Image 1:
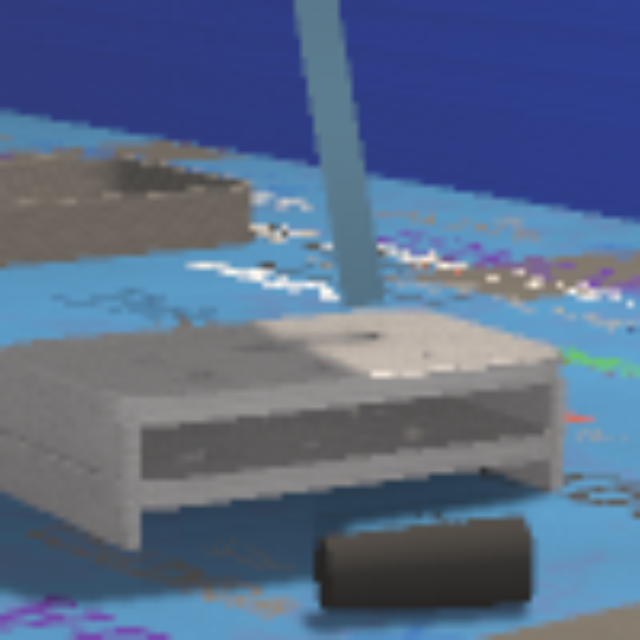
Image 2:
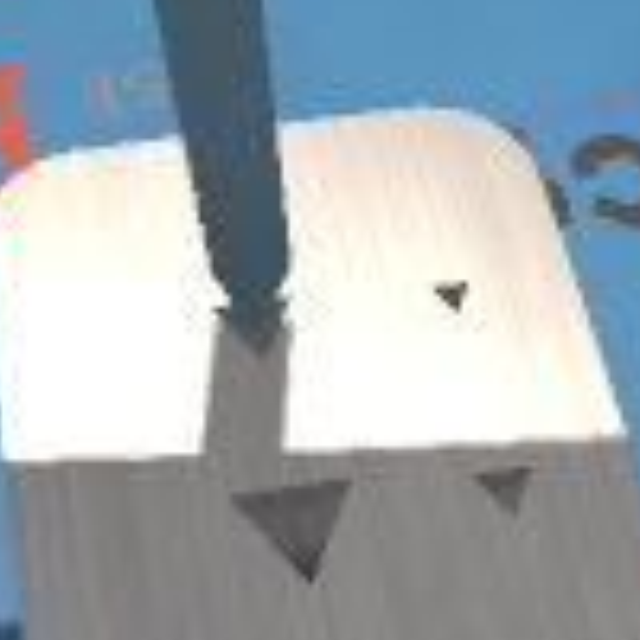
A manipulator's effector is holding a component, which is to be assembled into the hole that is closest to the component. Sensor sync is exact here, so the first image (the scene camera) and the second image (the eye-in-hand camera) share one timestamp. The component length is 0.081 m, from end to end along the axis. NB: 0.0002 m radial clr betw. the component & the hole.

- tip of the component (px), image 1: x=366, y=304
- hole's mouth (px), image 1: x=370, y=337
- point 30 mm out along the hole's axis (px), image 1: x=371, y=191
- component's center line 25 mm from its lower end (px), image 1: x=347, y=183
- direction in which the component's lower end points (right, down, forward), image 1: [0.13, 0.98, 0.16]
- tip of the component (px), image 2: x=252, y=292
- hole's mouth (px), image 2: x=255, y=321
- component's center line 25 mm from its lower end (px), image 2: x=233, y=173
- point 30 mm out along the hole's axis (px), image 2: x=261, y=148
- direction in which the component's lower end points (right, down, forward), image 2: [0.14, 0.39, 0.91]
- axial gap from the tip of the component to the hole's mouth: 7 mm
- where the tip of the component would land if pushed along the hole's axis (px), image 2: x=251, y=327
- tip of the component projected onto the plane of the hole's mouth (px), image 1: x=366, y=337

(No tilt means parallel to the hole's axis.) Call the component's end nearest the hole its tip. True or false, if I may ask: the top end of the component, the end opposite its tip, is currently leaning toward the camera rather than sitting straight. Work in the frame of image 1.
False

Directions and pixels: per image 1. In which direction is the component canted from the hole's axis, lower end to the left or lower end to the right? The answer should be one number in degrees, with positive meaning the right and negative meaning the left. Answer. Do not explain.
9
